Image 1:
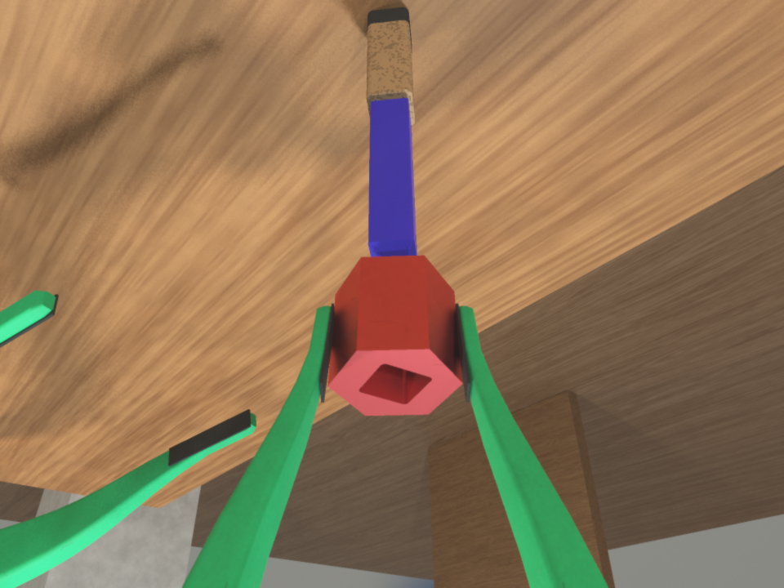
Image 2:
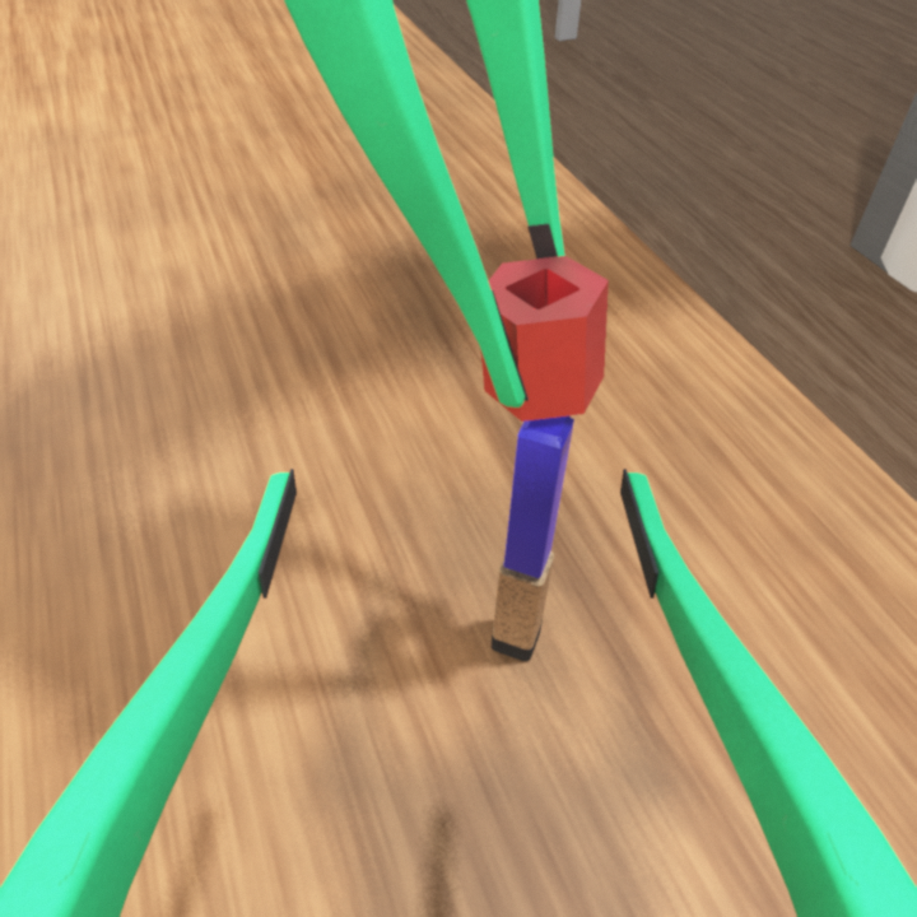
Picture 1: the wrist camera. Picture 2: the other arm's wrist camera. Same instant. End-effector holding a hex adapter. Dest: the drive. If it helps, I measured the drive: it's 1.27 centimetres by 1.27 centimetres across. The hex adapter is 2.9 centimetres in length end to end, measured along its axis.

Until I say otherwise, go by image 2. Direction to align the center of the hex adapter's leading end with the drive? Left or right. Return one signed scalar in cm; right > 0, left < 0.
0.2

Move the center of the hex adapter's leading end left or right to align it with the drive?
right

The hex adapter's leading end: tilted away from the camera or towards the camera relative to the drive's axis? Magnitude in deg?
2° towards

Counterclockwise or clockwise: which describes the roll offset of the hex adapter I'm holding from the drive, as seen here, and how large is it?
Clockwise, 34°.

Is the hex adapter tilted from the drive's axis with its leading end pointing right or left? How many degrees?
7° right

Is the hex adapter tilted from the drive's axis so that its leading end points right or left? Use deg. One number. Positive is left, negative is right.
-7

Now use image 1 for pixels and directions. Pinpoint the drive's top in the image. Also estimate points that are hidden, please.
(393, 260)

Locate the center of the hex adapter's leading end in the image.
(394, 292)

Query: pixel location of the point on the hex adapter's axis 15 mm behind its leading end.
(394, 337)

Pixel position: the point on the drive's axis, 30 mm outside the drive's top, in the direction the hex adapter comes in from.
(394, 355)

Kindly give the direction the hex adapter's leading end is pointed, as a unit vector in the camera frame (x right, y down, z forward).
[0.00, -0.75, 0.66]

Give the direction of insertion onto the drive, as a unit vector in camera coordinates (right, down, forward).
[-0.01, -0.82, 0.57]

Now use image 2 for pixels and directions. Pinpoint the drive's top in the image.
(547, 422)

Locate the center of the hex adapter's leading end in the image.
(544, 384)

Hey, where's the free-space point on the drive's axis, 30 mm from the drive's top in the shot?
(560, 332)

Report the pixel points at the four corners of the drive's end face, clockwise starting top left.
(534, 404), (571, 414), (560, 440), (522, 429)

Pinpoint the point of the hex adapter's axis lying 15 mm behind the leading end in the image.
(543, 337)

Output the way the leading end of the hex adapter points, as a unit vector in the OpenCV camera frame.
[0.09, 0.72, 0.69]

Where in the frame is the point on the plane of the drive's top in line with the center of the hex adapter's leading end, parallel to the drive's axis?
(539, 418)

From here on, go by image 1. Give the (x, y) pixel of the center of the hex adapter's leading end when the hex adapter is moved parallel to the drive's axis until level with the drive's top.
(394, 255)
